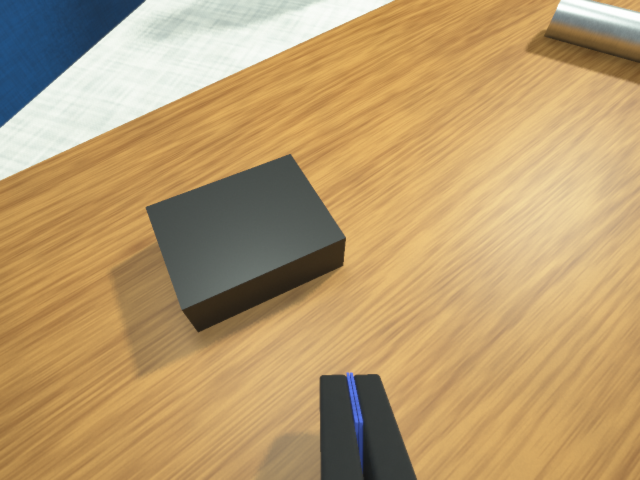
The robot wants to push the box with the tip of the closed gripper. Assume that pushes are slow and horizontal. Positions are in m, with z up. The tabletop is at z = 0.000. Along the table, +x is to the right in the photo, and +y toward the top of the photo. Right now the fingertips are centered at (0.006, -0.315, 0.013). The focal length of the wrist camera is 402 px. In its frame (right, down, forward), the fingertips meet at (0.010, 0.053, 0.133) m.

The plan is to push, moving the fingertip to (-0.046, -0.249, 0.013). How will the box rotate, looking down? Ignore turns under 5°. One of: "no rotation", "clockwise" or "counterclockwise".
clockwise

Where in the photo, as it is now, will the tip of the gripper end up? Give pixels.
(220, 233)

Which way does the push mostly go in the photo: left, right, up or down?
up

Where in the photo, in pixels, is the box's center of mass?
(247, 237)

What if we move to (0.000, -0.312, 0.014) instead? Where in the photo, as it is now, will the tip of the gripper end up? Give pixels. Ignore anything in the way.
(331, 389)
